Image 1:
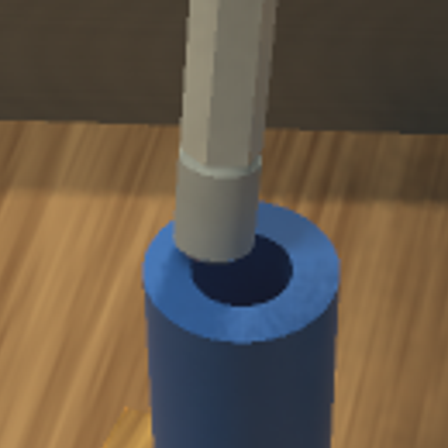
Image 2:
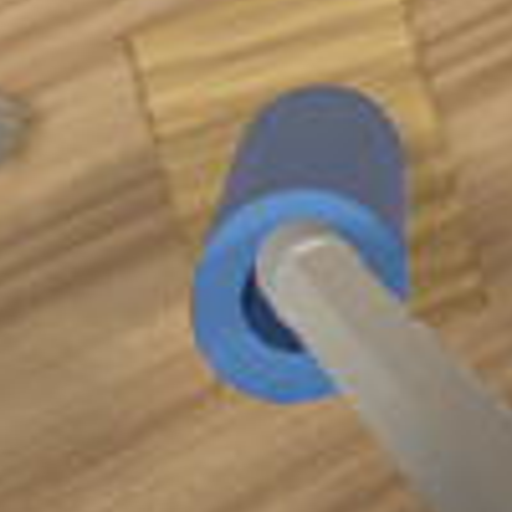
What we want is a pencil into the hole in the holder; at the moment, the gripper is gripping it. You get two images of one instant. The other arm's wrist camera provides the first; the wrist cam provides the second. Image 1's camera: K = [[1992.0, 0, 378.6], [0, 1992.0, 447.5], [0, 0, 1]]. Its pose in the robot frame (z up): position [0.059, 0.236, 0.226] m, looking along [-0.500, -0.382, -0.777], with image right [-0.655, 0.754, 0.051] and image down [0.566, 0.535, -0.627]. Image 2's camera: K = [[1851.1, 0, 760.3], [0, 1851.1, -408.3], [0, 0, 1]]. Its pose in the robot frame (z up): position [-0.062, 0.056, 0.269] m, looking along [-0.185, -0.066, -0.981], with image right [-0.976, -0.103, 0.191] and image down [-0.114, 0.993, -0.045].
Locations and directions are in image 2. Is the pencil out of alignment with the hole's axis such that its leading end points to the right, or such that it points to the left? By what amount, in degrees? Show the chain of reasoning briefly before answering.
Leading end at [297, 260]
50 mm back along its center line: [408, 385]
If it were straight, that would be at [265, 448]
The difference has a component of 132.0 px to the right
At about 12.17 px/mm, that's 132.0 / 12.17 = 10.8 mm
Its tail end leans asin(10.8 / 50) = 12° that way, so its leading end points to the left
Answer: 12 degrees left
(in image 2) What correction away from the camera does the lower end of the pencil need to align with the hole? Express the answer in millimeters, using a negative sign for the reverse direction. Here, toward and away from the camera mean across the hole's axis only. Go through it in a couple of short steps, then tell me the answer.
Image 2: leading end at [297, 260], hole at [297, 296]
Image 1: leading end at [213, 246], hole at [241, 269]
Let g be the gap along the axis, d the offset away from image 2's camera, and s the offset to the right in image 2
s ≈ -0.6 mm
In image 2 it looks -3.7 mm out along the axis: 0.31 g + 0.95 d = -3.7
In image 1 it looks 2.6 mm out along the axis: 0.69 g - 0.52 d + 0.49 s = 2.6
Solving: g = 1.0 mm, d = -4.2 mm
Answer: +4.2
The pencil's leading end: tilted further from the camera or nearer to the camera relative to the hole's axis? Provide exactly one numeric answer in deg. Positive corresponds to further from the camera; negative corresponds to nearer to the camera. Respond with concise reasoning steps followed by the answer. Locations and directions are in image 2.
Leading end at [297, 260]
50 mm back along its center line: [408, 385]
If it were straight, that would be at [265, 448]
The difference has a component of 68.0 px nearer to the camera
At about 12.39 px/mm, that's 68.0 / 12.39 = 5.5 mm
Its tail end leans asin(5.5 / 50) = 6° that way, so its leading end points further from the camera
Answer: +6
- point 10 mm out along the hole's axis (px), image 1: [241, 207]
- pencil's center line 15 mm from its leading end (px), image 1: [222, 133]
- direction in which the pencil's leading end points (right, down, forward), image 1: [-0.12, 0.79, 0.60]
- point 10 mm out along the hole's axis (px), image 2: [292, 328]
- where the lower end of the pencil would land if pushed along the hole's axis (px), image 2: [298, 257]
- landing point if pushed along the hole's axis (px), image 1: [213, 253]
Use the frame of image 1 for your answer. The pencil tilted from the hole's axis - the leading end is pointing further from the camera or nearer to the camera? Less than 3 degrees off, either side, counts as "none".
nearer
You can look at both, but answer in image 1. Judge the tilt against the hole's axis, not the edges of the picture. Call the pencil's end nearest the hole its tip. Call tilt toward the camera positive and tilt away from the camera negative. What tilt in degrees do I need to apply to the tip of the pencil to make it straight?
-13°
